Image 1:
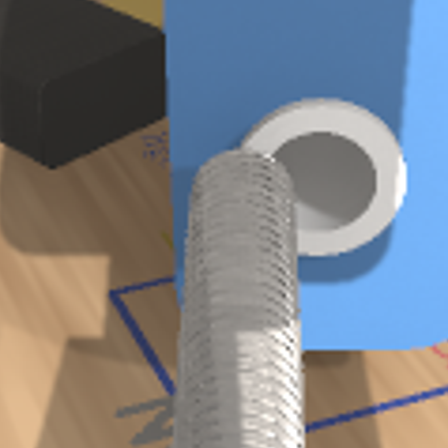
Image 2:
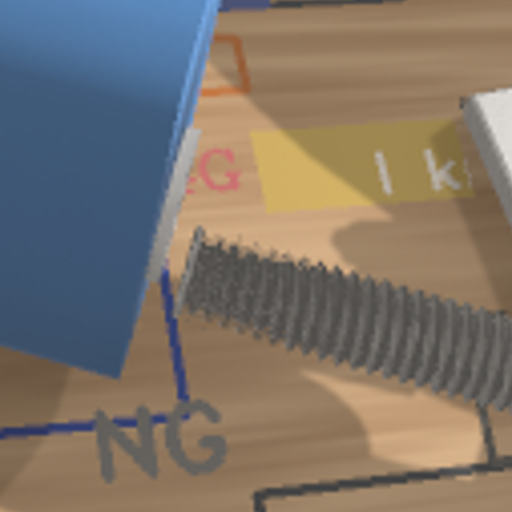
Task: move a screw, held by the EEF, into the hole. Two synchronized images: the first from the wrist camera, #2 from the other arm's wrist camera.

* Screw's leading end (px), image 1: (242, 192)
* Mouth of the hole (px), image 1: (319, 183)
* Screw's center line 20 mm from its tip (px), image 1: (241, 291)
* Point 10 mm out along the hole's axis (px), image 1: (322, 229)
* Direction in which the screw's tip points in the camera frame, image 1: [0.03, -0.57, 0.82]
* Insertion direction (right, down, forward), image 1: [0.03, -0.57, 0.82]
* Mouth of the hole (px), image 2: (179, 206)
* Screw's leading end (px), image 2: (183, 271)
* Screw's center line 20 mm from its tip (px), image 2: (341, 316)
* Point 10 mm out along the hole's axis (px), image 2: (257, 228)
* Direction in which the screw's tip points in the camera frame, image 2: [-0.95, -0.27, 0.16]
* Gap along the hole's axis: 3 mm
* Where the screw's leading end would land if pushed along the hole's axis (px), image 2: (163, 265)
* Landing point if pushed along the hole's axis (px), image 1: (242, 180)
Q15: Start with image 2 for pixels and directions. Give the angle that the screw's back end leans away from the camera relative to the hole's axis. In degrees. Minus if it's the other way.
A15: 0
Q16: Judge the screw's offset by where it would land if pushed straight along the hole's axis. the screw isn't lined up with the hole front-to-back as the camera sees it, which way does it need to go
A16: back, away from the camera
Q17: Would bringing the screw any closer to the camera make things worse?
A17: Yes
